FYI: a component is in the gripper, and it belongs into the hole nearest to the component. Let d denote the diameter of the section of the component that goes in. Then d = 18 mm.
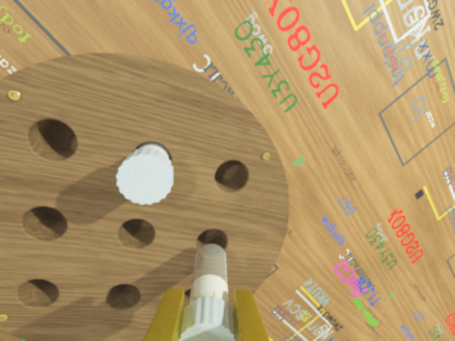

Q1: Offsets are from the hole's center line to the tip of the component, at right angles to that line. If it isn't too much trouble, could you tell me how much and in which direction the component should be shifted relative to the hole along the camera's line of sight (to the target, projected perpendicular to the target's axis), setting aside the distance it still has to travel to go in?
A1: 2 mm toward the camera

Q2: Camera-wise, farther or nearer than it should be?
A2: Farther

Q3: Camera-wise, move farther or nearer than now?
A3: Nearer

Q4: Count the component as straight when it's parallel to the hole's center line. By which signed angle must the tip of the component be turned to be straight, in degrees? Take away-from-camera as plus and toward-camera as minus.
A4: -3°

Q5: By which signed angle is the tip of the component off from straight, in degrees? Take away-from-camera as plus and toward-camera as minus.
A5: +3°

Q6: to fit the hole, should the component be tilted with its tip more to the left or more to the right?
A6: left

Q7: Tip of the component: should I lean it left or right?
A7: Left.

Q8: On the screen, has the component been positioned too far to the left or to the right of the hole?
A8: It has been positioned too far to the left.

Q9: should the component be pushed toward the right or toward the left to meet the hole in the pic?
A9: toward the right
